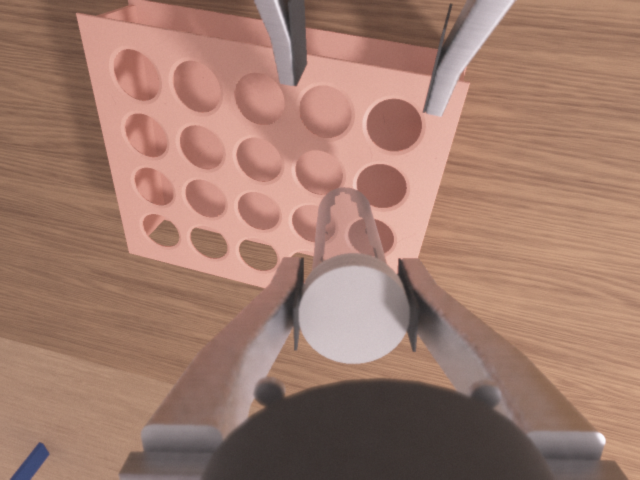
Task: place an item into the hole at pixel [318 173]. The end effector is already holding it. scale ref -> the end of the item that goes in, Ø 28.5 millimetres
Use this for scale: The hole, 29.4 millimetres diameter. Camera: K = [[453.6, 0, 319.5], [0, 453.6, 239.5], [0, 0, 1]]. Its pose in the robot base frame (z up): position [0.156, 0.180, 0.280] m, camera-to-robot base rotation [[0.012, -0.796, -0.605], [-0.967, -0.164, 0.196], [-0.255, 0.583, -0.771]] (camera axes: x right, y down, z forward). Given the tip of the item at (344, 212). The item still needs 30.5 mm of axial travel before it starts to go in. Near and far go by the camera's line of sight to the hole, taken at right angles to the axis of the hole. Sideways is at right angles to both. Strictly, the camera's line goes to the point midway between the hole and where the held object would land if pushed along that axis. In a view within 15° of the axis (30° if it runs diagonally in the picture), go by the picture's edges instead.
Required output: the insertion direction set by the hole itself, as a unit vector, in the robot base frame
[0.00, 0.00, -1.00]
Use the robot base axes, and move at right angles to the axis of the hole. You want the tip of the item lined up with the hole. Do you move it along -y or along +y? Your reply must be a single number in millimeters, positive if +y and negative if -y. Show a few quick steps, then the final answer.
Move right ≈ -22.5 mm, along [-0.34, -0.94, 0.00]
Move farther from the camera ≈ 4.2 mm, along [-0.94, 0.34, 0.00]
y: -22.5 × -0.94 + 4.2 × 0.34 = 22.6 mm
Answer: 22.6
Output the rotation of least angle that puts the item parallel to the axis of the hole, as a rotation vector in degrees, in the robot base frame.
[-13, -17, 0]
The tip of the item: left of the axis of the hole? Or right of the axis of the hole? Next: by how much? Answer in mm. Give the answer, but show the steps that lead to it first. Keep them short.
Tip at (344, 212), hole at (318, 173)
Gap along the axis ≈ 30.5 mm
Pushed straight in, it lands at (355, 184)
Its miss has a component of 38.3 px right
Scale that way ≈ 1.7 px/mm
Offset = 38.3 / 1.7 = 22.5 mm
Answer: 22.5 mm right
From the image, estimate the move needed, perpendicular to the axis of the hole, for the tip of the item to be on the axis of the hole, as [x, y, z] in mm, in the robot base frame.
[3.8, 22.6, 0.0]
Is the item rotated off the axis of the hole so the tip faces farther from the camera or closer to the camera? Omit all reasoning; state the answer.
farther
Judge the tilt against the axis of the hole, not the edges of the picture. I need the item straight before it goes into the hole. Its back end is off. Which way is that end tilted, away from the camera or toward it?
Toward the camera.
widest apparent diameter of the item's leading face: 48 px
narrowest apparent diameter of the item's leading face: 46 px
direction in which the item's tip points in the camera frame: [0.02, -0.35, 0.94]
